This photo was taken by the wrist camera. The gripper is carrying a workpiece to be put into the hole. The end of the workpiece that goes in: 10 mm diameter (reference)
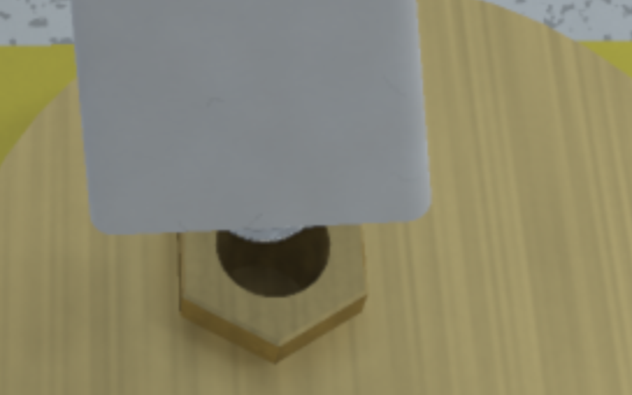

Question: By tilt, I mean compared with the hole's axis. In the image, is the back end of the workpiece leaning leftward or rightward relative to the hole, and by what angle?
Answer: Leftward, 7.3°

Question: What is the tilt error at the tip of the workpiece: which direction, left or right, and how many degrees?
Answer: Right, 7.3°

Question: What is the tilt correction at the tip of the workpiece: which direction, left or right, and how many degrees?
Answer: Left, 7.3°

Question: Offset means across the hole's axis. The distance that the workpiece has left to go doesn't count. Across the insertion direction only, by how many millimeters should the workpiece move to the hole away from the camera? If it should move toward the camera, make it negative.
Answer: +3.4 mm

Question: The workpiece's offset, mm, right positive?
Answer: -1.6 mm

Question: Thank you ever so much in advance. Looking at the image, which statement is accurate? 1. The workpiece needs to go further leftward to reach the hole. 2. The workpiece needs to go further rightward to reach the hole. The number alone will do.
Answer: 2
